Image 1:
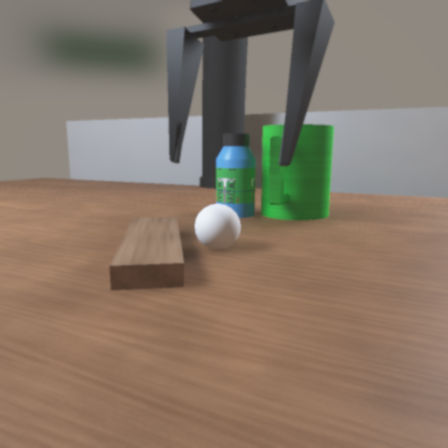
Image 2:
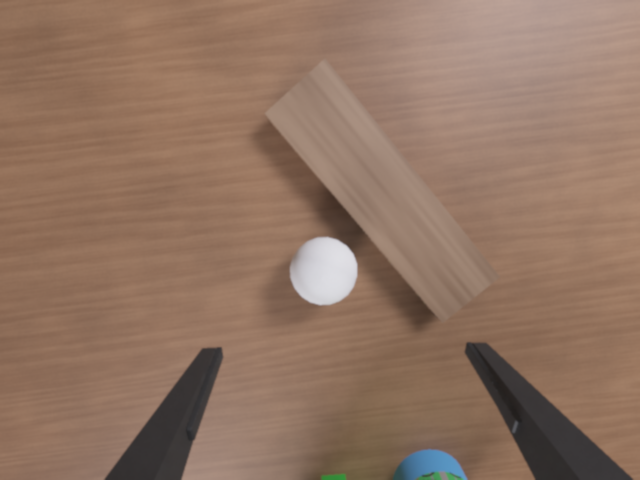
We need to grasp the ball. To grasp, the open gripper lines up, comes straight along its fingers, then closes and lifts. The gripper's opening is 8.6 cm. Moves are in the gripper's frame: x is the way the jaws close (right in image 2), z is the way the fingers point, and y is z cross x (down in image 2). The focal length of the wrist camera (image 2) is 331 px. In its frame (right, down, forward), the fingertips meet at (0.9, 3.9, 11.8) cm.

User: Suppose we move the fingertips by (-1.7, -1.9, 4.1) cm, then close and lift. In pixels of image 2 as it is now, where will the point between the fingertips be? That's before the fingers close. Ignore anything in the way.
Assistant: (298, 253)

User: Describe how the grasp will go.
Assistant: A finger catches its edge, and pushes it aside.

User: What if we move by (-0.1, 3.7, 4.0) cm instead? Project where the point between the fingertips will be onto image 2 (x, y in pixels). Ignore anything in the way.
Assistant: (335, 351)

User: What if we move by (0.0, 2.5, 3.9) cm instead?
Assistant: (336, 334)
